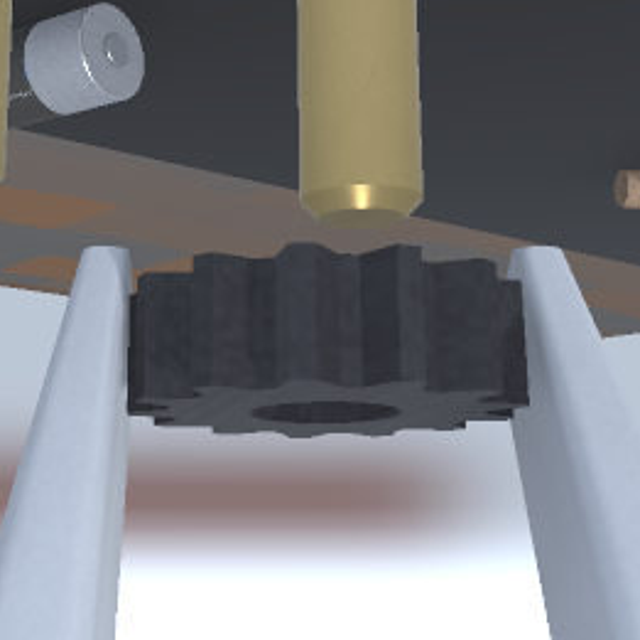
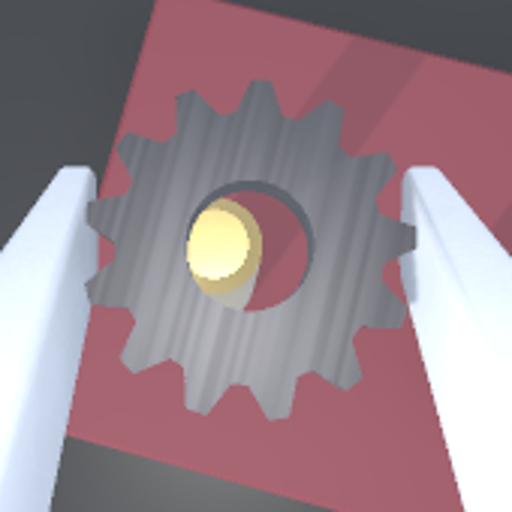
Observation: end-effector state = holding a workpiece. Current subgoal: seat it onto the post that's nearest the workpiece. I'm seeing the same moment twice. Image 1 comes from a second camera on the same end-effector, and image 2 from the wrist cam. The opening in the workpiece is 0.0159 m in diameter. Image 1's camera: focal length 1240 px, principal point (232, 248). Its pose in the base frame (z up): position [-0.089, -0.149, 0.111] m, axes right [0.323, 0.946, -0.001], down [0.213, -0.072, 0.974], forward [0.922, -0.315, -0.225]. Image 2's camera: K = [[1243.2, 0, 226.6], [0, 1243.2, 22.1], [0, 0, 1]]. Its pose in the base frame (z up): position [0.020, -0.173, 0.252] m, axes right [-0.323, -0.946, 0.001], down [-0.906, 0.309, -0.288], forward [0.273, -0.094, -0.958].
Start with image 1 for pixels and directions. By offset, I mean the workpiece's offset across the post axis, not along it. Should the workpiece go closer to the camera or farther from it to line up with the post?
Farther
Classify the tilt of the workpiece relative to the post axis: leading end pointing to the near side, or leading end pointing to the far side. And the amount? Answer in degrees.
3° to the far side
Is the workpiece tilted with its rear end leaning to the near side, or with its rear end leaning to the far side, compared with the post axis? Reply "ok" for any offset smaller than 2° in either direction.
near side
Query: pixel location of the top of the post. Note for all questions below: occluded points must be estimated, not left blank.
(361, 218)
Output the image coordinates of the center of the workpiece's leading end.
(323, 295)
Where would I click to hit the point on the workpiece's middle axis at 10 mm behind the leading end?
(324, 389)
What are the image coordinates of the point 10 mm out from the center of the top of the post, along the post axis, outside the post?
(363, 309)
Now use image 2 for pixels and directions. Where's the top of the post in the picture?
(214, 243)
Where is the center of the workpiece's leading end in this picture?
(247, 251)
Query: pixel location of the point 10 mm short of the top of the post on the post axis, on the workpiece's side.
(213, 234)
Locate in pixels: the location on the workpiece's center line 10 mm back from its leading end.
(249, 246)
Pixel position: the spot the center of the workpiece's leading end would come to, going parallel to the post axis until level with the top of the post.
(246, 258)
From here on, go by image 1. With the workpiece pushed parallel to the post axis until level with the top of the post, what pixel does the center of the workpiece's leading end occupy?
(321, 214)
